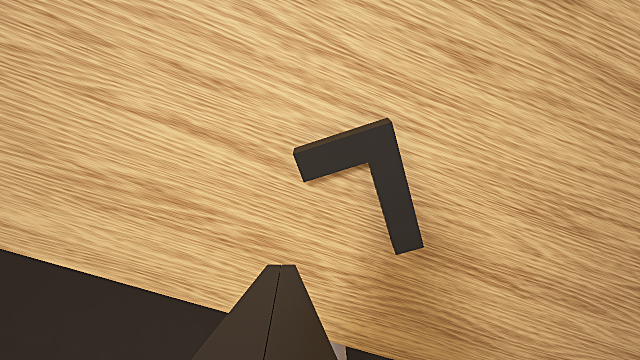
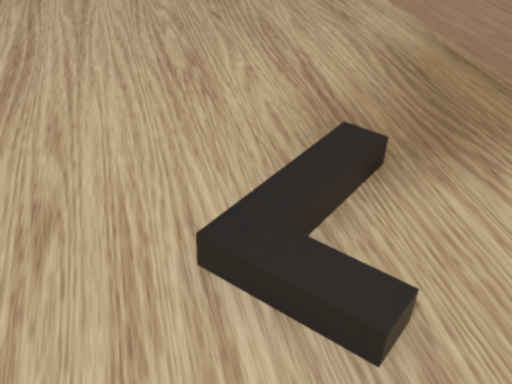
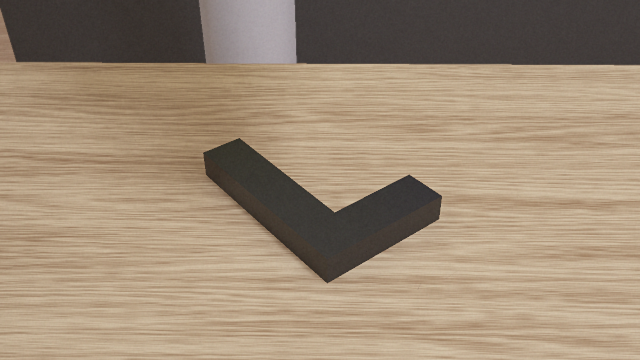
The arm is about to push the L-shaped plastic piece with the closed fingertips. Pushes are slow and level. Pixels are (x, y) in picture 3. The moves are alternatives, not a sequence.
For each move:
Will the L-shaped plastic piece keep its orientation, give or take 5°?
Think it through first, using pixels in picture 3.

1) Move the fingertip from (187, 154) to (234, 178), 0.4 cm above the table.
Center of mass: (312, 207)
Looking along the push, its line passes 0.3 cm right of the center of mass.
That leaves almost no lever to turn it.
Answer: Yes

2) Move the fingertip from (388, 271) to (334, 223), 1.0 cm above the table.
Center of mass: (312, 207)
The line of the push goes through the center of mass.
That leaves almost no lever to turn it.
Answer: Yes

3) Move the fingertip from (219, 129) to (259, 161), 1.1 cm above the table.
Center of mass: (312, 207)
The line of the push goes through the center of mass.
That leaves almost no lever to turn it.
Answer: Yes

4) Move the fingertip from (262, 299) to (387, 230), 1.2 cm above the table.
Center of mass: (312, 207)
Looking along the push, its line passes 4.3 cm right of the center of mass.
Pushing on the right turns it counterclockwise.
Answer: No

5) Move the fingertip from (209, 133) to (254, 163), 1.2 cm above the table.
Center of mass: (312, 207)
The line of the push goes through the center of mass.
That leaves almost no lever to turn it.
Answer: Yes
